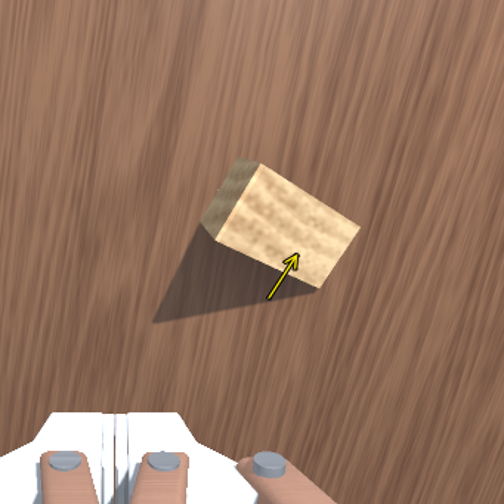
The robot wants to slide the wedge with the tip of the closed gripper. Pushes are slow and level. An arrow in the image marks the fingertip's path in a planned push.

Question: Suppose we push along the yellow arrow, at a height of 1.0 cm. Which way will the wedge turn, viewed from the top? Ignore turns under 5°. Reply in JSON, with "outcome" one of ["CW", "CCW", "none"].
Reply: {"outcome": "CCW"}
